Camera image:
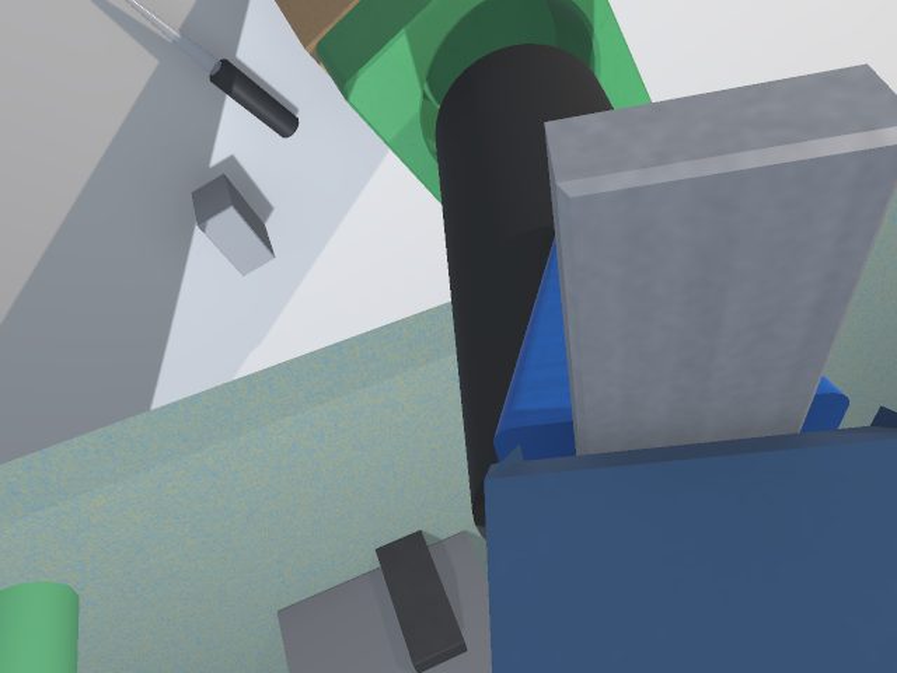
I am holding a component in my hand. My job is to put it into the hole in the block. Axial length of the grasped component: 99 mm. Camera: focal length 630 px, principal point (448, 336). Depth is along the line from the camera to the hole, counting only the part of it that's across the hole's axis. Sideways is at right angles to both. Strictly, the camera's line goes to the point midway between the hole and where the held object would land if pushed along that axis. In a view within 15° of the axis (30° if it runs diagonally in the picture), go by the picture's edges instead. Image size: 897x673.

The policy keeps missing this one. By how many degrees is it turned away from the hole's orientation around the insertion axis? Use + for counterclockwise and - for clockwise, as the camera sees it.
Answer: -23°

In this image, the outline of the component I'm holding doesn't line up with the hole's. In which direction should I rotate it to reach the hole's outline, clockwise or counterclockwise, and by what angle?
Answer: Counterclockwise, 23°.

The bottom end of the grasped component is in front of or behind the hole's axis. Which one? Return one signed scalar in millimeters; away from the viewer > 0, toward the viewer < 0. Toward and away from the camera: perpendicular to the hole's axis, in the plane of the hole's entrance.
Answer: 2.7

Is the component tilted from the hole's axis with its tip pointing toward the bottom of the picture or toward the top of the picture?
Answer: up

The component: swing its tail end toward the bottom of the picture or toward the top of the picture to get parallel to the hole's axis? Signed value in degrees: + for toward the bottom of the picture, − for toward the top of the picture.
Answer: -13

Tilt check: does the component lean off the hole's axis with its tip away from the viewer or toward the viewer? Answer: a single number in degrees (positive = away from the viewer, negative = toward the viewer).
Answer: 12

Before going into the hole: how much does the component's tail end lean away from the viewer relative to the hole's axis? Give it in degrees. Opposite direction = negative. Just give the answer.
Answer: -12
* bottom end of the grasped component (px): (521, 132)
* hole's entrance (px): (513, 97)
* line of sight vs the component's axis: 29°
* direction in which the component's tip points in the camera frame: [-0.06, -0.71, 0.70]
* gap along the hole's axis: 8.1 mm
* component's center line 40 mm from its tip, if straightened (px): (610, 219)
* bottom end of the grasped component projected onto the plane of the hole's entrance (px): (506, 118)
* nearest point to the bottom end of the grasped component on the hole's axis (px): (527, 110)
